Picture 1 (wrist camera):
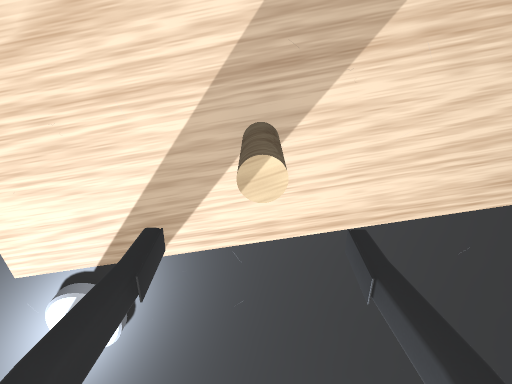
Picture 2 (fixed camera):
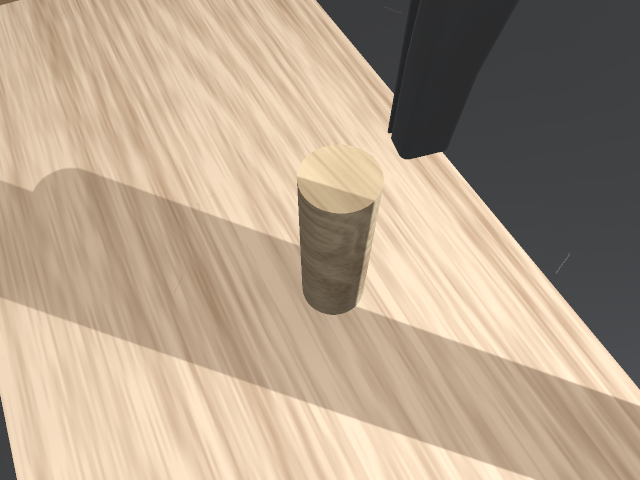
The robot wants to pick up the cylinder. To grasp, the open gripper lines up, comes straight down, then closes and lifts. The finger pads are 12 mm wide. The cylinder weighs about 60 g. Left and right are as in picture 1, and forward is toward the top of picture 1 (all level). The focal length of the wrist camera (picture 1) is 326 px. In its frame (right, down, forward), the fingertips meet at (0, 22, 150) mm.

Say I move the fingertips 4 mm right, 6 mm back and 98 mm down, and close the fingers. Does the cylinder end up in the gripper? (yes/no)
yes
